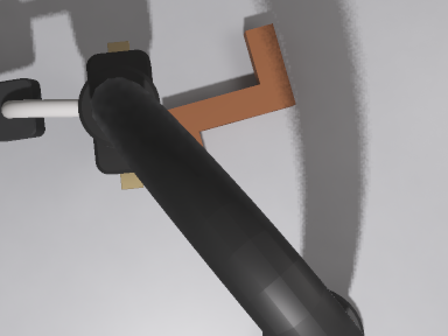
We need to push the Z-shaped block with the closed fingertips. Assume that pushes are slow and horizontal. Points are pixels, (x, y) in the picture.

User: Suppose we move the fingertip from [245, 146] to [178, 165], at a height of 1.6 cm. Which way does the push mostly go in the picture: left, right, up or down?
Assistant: left

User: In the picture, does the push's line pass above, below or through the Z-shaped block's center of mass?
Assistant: Below it

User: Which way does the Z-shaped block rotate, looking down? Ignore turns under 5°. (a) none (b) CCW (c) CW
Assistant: c
